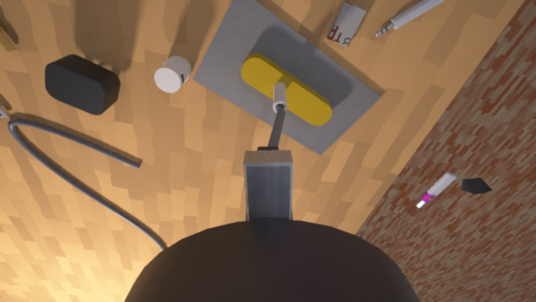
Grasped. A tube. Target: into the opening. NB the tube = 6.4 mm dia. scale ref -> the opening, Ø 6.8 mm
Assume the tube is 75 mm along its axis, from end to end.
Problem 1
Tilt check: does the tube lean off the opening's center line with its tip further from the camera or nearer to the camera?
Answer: Further

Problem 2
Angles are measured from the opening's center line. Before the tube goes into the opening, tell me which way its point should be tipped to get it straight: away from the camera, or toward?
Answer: Toward

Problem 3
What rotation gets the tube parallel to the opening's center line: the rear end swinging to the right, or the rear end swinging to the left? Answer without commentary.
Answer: Right

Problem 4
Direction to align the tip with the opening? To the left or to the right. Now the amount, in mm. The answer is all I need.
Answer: Left, 1 mm

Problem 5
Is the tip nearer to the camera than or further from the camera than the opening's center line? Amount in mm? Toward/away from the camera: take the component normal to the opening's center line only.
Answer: Further, 3 mm

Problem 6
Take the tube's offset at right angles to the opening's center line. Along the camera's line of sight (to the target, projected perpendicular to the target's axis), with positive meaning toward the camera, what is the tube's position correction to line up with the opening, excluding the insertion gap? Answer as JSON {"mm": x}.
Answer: {"mm": 3}
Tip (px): (281,112)
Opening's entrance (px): (280,107)
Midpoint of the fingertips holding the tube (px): (268,161)
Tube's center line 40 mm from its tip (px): (274,141)
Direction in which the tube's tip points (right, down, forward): [0.16, -0.57, 0.80]
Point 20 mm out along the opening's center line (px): (280,121)
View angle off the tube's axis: 27°
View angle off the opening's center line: 27°
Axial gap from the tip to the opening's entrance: 2 mm
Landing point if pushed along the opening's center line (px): (281,110)
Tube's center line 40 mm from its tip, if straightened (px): (282,143)
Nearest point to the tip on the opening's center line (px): (280,109)
